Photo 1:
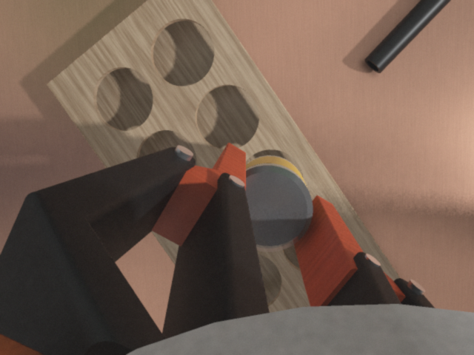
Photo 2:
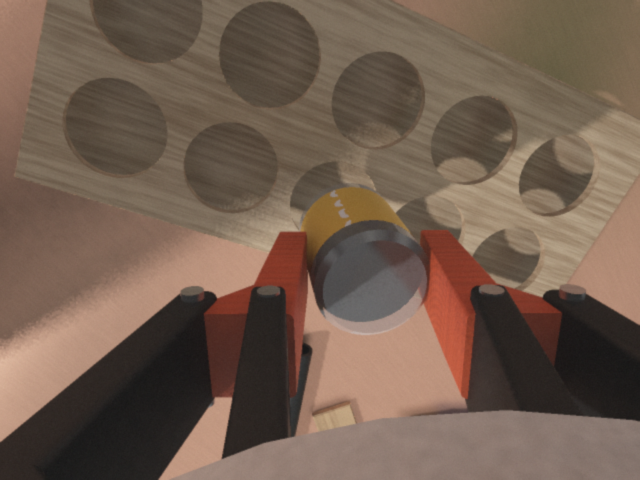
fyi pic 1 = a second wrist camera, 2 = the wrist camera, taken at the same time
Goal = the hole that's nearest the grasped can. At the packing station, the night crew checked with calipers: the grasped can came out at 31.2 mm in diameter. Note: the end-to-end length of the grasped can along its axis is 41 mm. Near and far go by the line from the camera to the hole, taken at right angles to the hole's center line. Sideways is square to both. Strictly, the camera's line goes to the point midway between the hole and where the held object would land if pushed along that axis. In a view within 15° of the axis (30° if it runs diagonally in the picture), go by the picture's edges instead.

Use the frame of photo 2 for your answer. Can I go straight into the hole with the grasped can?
Yes. It's lined up and straight, so guide it straight in.
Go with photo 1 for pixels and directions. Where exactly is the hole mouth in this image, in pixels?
[270, 181]
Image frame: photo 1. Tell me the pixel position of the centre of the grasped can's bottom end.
[269, 189]
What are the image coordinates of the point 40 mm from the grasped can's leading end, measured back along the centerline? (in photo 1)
[267, 209]
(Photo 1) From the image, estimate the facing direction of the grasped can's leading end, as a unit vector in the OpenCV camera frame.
[0.13, -0.15, 0.98]
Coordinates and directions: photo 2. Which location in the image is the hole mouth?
[333, 204]
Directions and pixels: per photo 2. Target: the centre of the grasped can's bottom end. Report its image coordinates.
[345, 226]
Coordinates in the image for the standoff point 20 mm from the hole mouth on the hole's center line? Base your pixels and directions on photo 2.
[344, 225]
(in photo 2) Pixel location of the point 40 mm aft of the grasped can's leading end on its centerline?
[374, 286]
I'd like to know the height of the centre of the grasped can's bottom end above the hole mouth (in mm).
21 mm
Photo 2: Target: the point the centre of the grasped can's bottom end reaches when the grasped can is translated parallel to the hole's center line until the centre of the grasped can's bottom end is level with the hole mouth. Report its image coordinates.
[333, 203]
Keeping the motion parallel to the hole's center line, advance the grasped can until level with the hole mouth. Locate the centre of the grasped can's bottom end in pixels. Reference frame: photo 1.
[270, 181]
